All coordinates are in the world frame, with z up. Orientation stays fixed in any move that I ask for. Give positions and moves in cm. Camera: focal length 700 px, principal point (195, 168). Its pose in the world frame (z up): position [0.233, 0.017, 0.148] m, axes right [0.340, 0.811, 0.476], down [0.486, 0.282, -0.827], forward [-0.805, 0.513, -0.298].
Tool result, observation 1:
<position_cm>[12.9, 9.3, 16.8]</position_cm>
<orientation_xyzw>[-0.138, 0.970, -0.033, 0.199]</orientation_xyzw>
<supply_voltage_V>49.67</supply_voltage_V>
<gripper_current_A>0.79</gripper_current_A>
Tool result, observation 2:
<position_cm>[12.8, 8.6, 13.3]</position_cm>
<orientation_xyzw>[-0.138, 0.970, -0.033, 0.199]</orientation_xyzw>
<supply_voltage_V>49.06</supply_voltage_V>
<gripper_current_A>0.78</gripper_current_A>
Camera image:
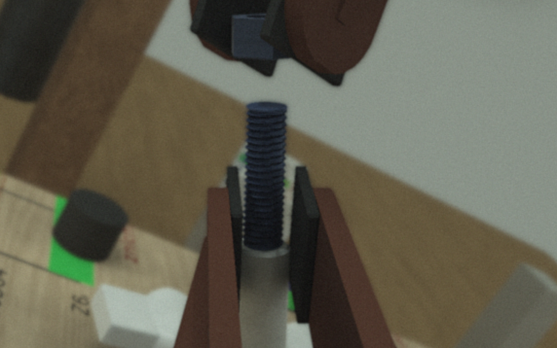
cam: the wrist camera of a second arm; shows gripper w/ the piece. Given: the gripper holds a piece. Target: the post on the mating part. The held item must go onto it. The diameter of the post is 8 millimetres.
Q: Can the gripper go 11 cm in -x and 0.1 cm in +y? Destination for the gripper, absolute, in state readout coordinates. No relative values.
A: [1.8, 8.7, 13.3]
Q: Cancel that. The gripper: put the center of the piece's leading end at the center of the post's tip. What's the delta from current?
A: [0.2, 0.4, -0.8]
